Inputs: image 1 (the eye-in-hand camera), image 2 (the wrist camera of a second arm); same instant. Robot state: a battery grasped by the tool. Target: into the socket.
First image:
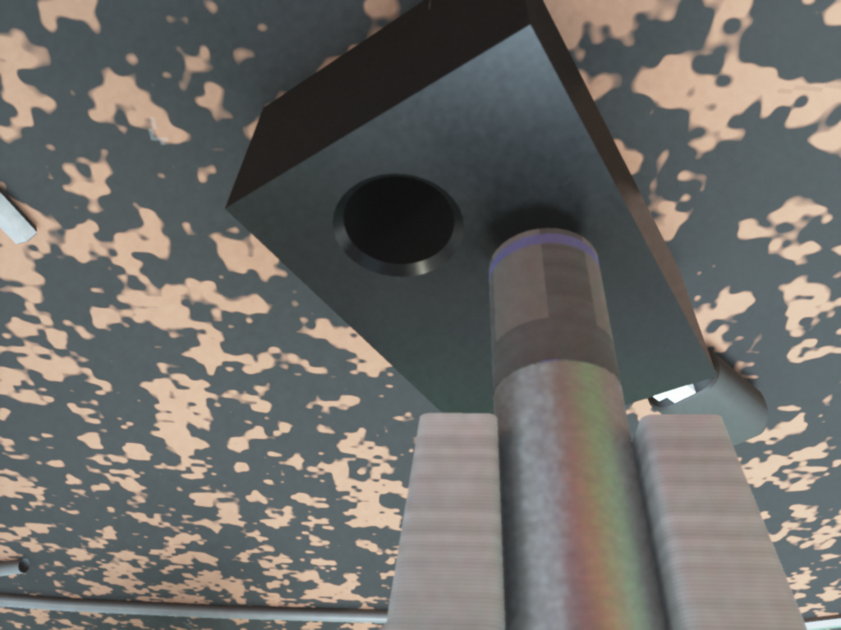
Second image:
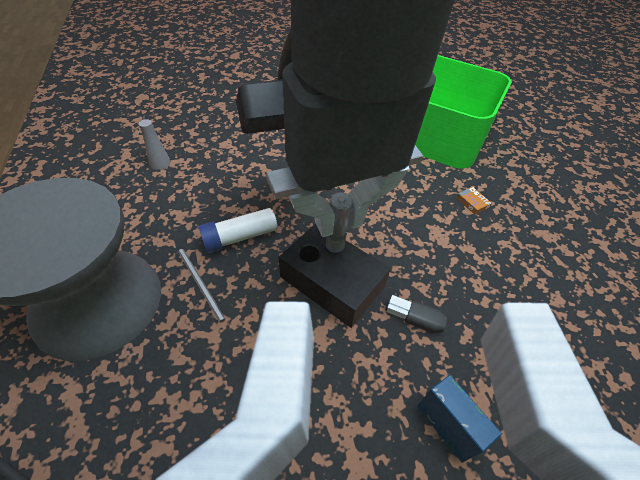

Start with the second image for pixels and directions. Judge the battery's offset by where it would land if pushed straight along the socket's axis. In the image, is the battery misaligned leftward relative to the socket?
No
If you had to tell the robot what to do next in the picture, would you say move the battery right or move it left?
I'd say move it left.
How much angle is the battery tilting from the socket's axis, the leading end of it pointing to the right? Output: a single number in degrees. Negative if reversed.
-1
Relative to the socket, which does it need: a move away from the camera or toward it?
toward
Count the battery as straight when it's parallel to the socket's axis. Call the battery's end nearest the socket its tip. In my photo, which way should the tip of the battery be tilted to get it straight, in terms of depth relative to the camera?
Toward the camera
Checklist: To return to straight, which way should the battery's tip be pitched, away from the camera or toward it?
The tip should be pitched 4° toward the camera.
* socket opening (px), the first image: (398, 228)
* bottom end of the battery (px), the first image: (542, 266)
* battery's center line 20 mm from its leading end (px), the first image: (556, 392)
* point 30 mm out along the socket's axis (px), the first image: (383, 409)
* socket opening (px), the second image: (309, 252)
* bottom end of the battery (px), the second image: (335, 244)
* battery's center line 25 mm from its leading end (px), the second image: (338, 224)
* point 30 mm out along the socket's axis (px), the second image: (310, 226)
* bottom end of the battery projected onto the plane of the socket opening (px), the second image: (334, 248)
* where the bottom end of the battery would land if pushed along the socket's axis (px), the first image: (539, 242)
